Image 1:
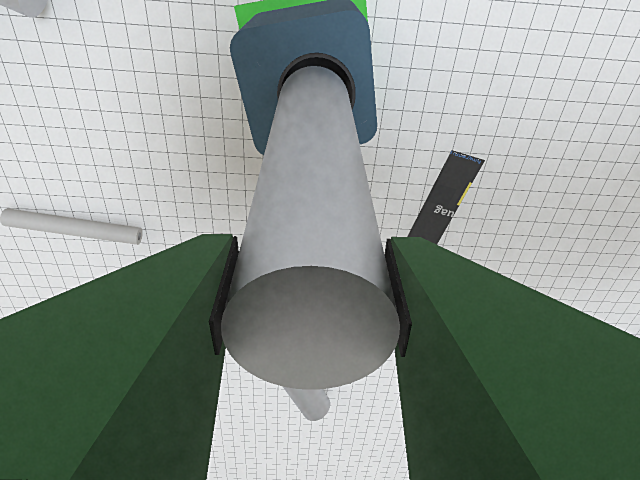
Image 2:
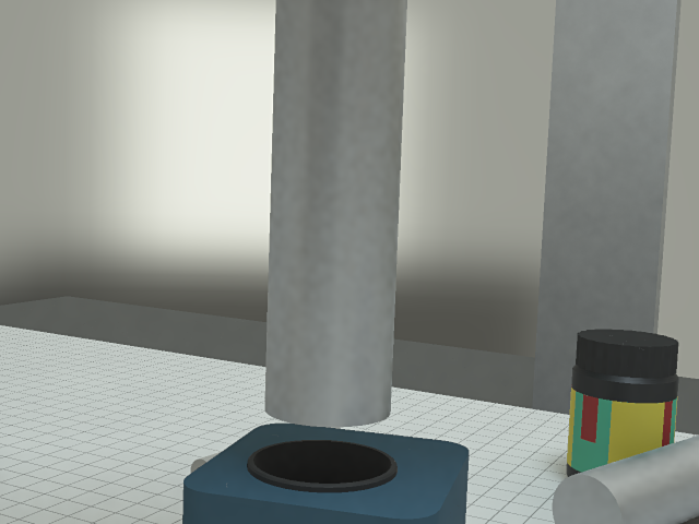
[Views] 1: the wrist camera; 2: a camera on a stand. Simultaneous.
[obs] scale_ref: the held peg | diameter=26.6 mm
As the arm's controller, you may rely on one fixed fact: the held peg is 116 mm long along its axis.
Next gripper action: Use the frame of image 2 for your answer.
It's lined up and straight, so push it straight in.
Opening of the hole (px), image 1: (316, 96)
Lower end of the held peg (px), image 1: (314, 103)
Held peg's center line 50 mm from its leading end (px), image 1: (313, 156)
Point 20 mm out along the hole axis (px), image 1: (316, 111)
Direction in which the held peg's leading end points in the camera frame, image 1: [-0.01, -0.57, 0.82]
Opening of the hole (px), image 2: (322, 460)
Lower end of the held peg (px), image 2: (327, 410)
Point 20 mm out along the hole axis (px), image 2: (325, 367)
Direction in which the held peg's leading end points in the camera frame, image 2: [-0.04, 0.99, 0.10]
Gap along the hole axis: 0.011 m
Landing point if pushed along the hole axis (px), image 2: (325, 459)
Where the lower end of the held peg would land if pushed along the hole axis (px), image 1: (314, 95)

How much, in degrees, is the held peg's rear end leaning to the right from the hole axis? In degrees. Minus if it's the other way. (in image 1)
0
